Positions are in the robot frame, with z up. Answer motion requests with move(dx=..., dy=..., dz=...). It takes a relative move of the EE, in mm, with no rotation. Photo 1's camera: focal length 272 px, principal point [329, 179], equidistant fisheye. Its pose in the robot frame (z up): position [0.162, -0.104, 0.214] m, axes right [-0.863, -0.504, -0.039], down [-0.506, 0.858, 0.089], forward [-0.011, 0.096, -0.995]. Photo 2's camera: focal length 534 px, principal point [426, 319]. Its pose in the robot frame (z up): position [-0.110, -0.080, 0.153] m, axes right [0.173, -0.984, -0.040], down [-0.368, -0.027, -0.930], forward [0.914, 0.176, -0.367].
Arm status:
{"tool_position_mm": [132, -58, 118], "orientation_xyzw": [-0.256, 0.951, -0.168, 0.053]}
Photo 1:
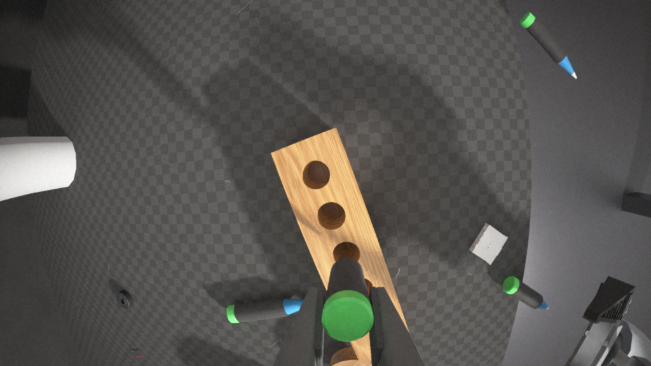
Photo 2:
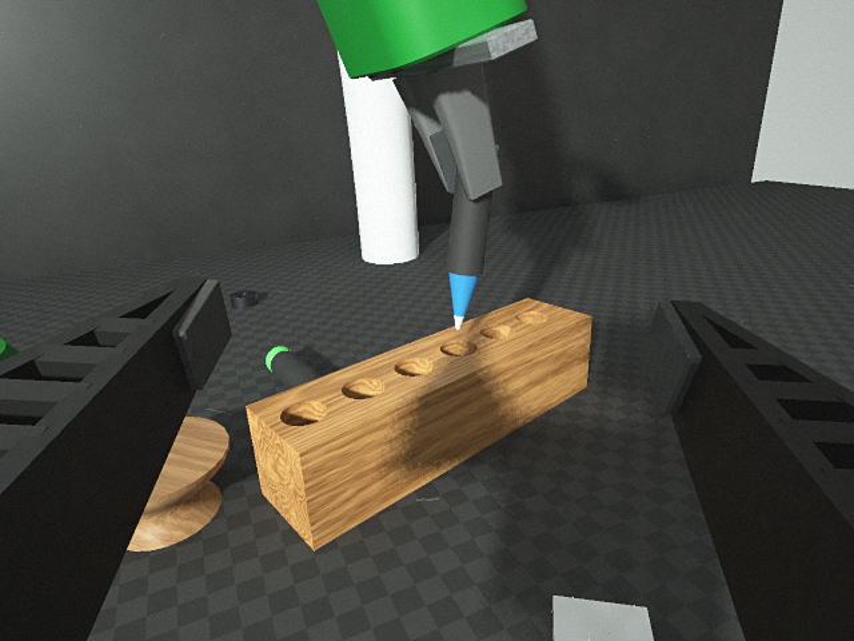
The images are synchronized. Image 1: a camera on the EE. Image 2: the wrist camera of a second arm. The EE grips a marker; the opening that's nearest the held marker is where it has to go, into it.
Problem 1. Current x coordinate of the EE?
132 mm
